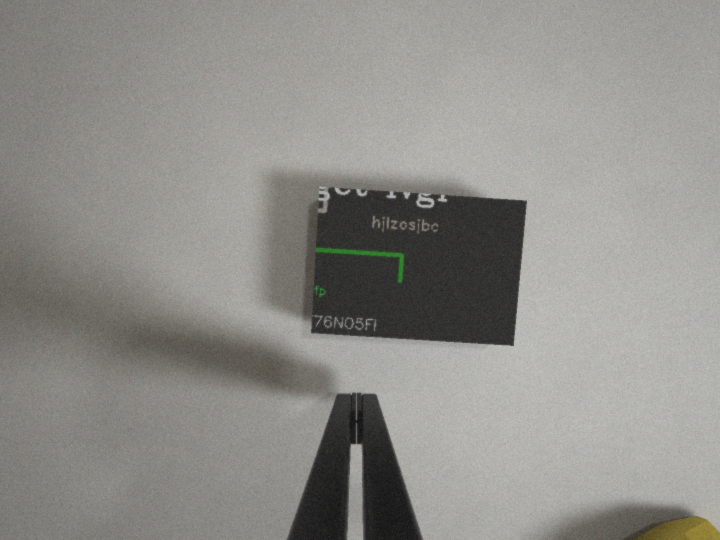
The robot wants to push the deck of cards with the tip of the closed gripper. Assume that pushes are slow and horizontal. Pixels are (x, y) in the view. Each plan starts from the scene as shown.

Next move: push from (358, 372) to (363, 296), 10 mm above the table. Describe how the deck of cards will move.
It slides, and turns clockwise by about 15° (seen from above).

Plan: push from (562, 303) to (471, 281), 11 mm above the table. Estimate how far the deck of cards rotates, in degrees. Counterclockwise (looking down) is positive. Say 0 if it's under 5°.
0

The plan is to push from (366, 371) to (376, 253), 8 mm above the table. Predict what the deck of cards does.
It slides, and turns clockwise by about 25° (seen from above).

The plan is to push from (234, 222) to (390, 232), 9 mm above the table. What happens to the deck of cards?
It slides, and turns clockwise by about 10° (seen from above).

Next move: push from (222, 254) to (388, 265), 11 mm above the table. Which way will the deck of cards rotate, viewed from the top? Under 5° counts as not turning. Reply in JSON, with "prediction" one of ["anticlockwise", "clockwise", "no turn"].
{"prediction": "no turn"}

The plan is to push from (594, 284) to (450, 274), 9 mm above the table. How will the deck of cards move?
It slides along with almost no turn.

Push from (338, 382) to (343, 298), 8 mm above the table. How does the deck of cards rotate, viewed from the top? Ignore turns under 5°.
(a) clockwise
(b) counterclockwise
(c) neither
a

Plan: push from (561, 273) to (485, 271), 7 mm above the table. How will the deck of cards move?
It slides along with almost no turn.

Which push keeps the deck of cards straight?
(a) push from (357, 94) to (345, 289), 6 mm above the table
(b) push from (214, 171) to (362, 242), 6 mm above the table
(b)

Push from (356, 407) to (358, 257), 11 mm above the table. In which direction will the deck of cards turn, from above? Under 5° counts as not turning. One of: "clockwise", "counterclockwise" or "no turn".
clockwise

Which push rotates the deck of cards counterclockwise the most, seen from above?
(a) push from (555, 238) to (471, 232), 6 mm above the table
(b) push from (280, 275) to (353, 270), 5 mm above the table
(a)
